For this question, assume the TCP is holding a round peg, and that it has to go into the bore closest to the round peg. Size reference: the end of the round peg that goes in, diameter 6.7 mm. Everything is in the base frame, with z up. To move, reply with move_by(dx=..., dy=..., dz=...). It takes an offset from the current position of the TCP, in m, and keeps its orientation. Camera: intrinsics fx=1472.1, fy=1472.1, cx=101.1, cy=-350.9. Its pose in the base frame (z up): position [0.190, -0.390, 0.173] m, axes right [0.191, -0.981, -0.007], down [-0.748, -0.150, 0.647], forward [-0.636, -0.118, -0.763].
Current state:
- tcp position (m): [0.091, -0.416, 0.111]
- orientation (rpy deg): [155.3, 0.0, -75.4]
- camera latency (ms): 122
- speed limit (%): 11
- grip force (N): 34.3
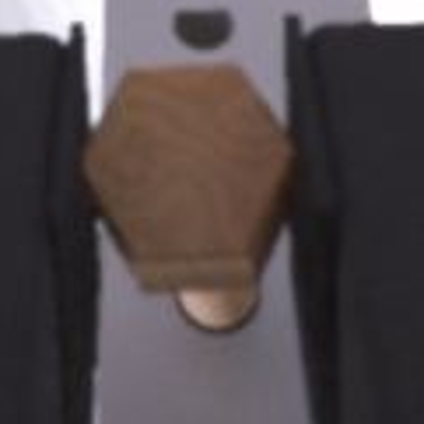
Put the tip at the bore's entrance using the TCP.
move_by(dx=-0.002, dy=-0.001, dz=-0.001)
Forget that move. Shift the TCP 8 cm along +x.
move_by(dx=0.080, dy=0.000, dz=0.000)
